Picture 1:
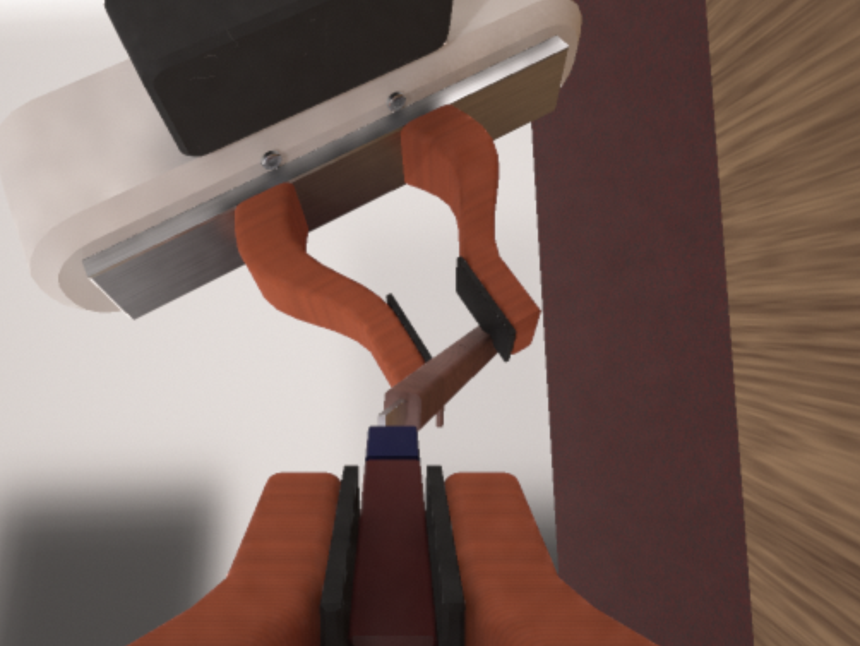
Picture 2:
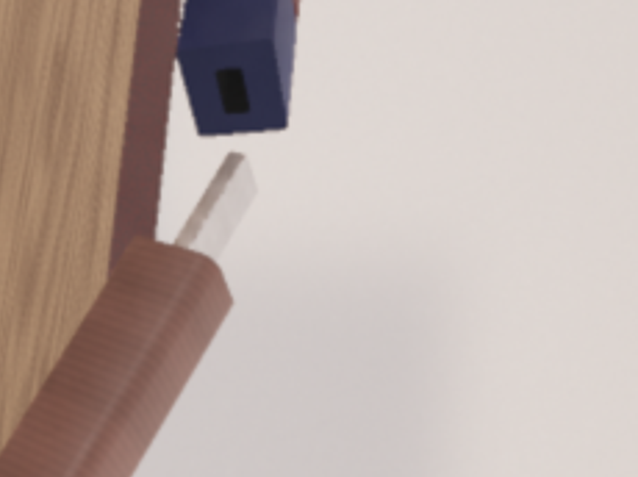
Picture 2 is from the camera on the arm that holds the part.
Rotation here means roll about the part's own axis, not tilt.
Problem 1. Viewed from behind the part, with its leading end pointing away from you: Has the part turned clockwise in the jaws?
no

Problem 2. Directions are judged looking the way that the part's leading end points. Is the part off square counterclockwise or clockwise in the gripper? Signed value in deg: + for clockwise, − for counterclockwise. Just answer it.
-34

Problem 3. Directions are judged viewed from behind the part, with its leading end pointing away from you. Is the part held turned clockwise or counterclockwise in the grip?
counterclockwise

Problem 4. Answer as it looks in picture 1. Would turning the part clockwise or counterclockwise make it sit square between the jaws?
counterclockwise

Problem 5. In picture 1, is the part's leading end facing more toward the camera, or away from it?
toward
